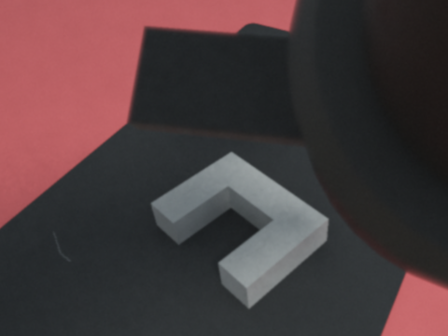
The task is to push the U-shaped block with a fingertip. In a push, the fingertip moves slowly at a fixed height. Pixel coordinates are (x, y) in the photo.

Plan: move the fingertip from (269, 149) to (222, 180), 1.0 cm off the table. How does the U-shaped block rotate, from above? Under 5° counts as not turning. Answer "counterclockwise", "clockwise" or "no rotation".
counterclockwise
